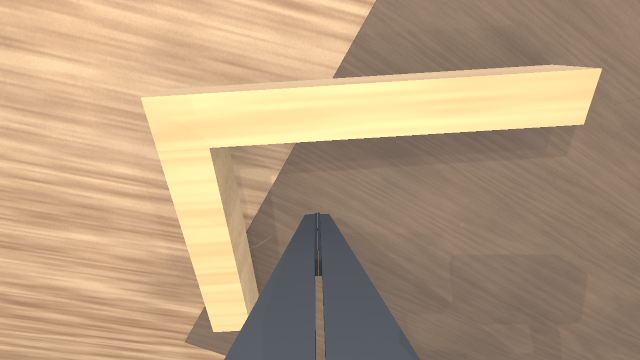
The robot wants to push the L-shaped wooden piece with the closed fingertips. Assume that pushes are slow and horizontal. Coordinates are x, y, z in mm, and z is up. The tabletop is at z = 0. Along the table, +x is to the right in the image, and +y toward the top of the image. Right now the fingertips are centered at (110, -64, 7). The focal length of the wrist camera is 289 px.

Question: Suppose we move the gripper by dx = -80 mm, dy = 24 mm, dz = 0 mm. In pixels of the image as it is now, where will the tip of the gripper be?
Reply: (129, 174)

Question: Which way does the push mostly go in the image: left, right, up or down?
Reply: left

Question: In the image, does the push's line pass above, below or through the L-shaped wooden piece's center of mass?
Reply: Below it

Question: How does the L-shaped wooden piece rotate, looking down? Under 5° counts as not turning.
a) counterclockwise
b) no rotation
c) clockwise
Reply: c
